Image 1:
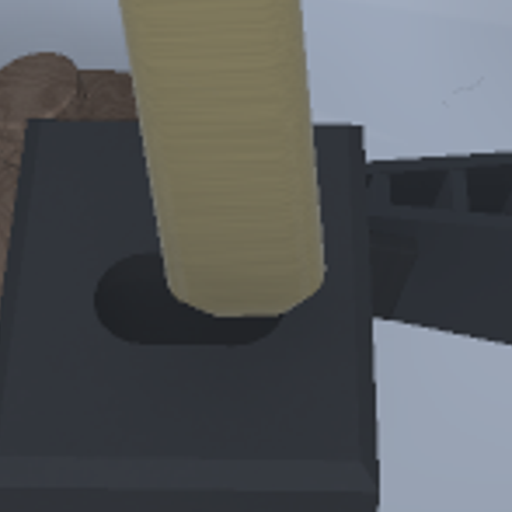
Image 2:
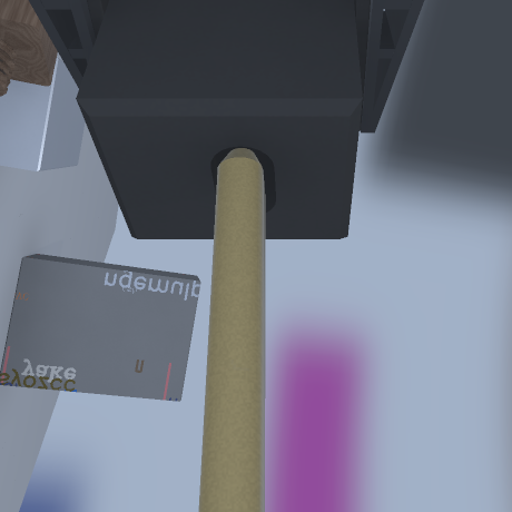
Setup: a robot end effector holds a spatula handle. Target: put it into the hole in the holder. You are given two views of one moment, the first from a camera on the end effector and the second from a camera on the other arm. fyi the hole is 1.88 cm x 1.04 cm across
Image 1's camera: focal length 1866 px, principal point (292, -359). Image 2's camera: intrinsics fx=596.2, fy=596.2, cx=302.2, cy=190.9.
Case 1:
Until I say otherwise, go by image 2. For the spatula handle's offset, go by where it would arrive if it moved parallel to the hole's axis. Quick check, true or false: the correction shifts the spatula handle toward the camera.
False
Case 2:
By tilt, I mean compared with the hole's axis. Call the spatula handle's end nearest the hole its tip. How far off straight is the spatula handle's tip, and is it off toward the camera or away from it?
5°, toward the camera
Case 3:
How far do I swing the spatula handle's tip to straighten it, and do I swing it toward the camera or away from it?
5°, away from the camera
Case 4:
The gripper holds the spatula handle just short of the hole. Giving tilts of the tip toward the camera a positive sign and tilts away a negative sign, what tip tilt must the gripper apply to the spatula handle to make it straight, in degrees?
-5°
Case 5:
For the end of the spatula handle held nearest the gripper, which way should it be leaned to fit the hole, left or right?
left
